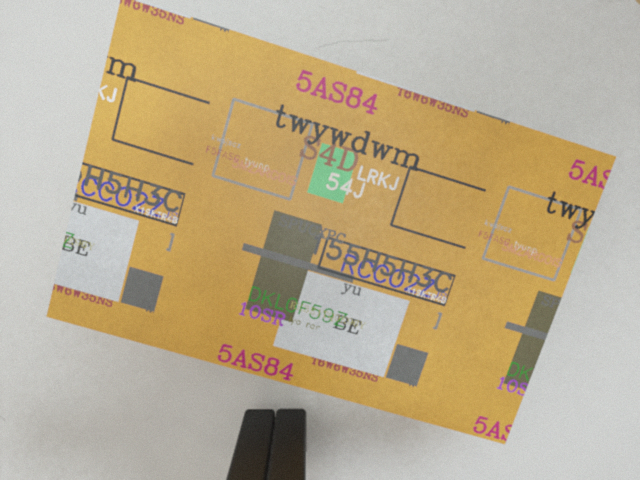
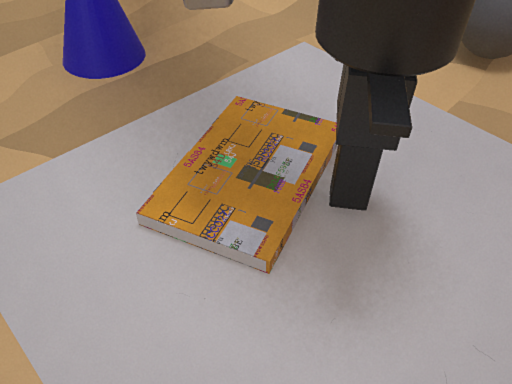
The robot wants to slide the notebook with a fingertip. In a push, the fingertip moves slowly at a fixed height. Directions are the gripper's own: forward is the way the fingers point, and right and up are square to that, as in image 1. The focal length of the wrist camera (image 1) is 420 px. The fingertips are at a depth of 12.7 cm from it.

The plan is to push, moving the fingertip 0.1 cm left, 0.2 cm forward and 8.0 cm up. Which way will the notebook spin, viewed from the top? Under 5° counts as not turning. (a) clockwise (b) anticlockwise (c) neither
a

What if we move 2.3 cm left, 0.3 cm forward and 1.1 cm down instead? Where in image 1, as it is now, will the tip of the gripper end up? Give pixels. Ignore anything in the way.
[203, 470]
